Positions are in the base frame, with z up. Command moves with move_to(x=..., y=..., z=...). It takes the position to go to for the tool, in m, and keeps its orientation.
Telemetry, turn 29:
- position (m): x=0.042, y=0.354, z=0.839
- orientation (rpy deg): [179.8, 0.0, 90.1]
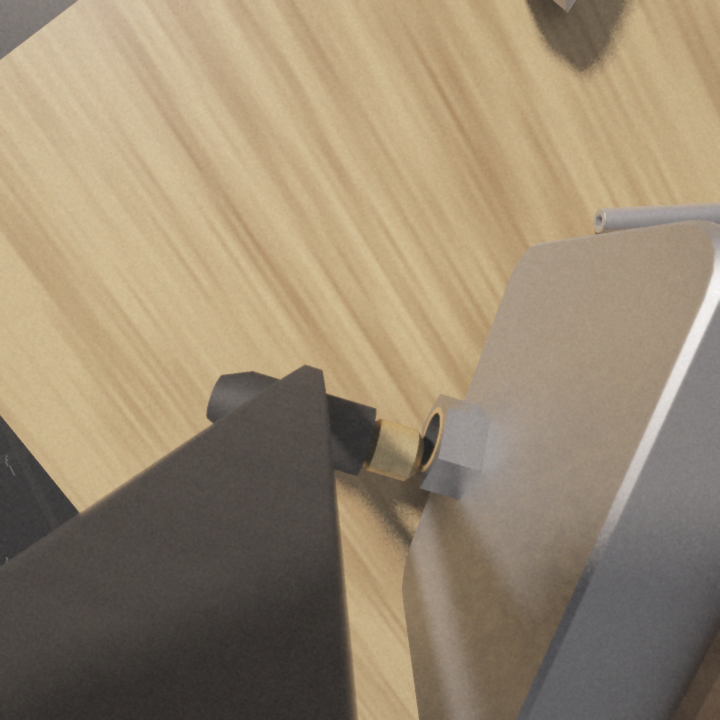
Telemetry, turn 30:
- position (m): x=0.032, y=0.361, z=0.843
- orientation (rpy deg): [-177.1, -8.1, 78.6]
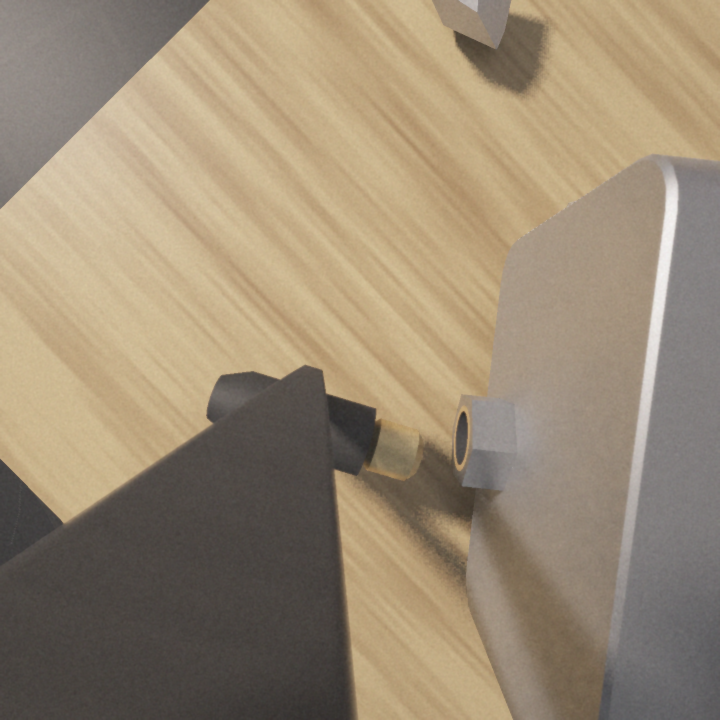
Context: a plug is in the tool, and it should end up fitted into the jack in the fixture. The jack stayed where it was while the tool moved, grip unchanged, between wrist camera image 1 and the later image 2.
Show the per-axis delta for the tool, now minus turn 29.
x=-0.010, y=0.007, z=0.004
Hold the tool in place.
move_to(x=0.032, y=0.361, z=0.843)
